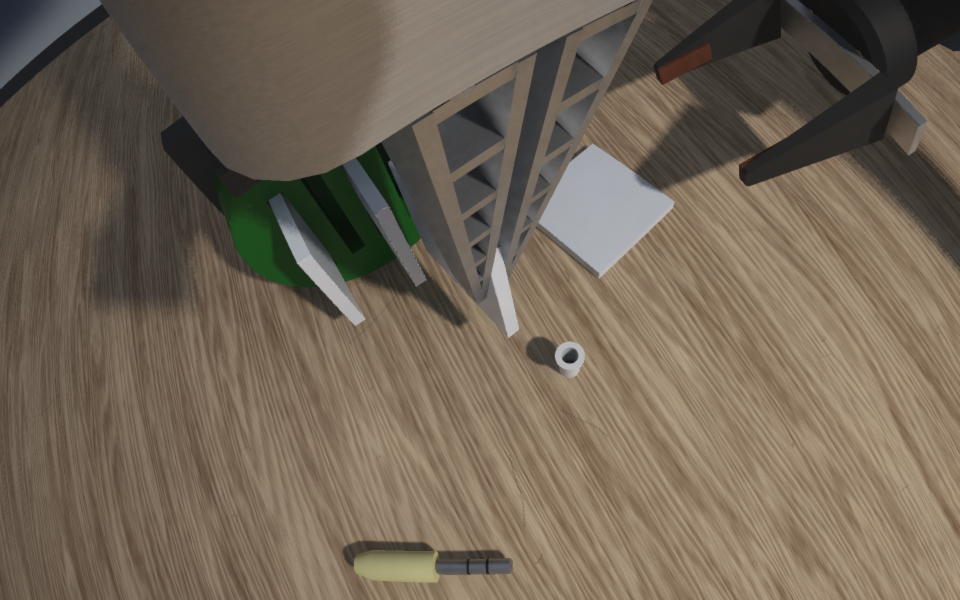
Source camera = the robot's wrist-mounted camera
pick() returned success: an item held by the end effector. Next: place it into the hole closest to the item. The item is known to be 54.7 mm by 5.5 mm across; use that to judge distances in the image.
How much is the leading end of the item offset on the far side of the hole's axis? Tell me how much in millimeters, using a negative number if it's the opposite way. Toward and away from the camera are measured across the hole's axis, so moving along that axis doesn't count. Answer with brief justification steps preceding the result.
Leading end at (414, 206), hole at (399, 176)
Gap along the axis ≈ 20.8 mm
Pushed straight in, it lands at (391, 175)
Its miss has a component of 5.9 px toward the camera
Scale that way ≈ 1.6 px/mm
Offset = 5.9 / 1.6 = 3.7 mm
Final answer: -3.7
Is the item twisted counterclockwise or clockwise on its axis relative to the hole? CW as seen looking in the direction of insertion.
Clockwise
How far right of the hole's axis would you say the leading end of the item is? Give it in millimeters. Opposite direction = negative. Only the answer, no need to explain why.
-2.2
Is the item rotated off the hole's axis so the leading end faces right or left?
Left
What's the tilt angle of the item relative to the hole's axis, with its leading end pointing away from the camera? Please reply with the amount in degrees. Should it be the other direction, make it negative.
3
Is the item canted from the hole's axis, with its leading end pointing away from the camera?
Yes
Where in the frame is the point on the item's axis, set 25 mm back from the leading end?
(450, 243)
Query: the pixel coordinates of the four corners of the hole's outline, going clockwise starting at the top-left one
(370, 136), (387, 126), (422, 210), (409, 218)
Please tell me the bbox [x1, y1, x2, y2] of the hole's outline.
[370, 126, 422, 218]
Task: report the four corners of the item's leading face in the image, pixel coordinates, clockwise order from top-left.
(387, 162), (400, 153), (436, 242), (425, 250)
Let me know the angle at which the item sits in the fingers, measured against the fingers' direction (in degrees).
73
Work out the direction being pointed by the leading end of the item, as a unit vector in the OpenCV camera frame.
[-0.60, -0.64, 0.48]
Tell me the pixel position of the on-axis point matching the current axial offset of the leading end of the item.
(422, 207)
